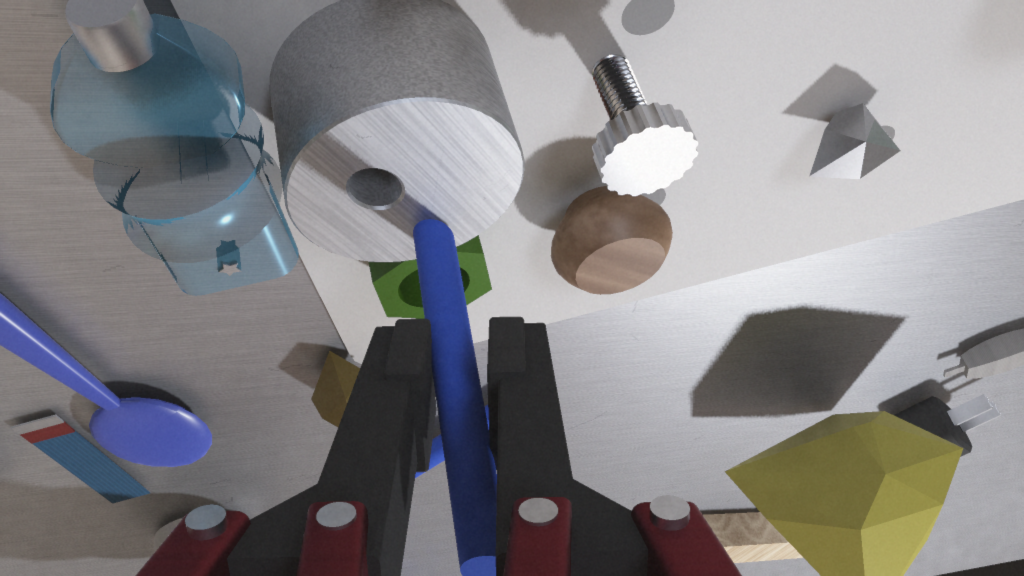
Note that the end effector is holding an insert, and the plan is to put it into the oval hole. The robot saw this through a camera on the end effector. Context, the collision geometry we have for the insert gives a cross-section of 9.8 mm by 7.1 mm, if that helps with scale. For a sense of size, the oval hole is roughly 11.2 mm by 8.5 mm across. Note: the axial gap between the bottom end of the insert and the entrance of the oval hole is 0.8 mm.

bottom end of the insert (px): (433, 236)
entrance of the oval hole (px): (375, 189)
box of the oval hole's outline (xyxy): [348, 170, 402, 208]
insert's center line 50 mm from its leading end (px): (470, 464)
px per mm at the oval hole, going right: 5.7
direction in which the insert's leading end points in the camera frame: [-0.16, -0.74, 0.65]
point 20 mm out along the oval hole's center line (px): (394, 281)
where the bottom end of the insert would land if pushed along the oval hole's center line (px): (433, 233)
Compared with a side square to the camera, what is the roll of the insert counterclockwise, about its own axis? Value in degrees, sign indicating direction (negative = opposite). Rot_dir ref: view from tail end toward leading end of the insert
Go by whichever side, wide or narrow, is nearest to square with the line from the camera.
23.6
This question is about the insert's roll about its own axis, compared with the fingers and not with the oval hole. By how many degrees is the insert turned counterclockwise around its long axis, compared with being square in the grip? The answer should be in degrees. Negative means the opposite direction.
25.3
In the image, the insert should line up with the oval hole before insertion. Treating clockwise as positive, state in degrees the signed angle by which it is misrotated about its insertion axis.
+2.5°
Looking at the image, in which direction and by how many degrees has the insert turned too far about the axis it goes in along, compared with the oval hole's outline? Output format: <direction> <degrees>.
clockwise 2.5
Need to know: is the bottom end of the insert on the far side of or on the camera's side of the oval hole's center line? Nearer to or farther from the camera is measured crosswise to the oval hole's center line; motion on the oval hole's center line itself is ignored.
far side
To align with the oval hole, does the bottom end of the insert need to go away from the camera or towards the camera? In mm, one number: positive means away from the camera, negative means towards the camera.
-15.7
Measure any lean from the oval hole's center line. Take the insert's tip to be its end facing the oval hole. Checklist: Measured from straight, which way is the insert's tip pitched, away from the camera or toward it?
The tip is pitched 7.0° away from the camera.
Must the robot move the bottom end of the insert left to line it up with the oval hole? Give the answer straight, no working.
yes
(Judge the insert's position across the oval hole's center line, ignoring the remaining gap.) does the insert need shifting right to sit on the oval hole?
no
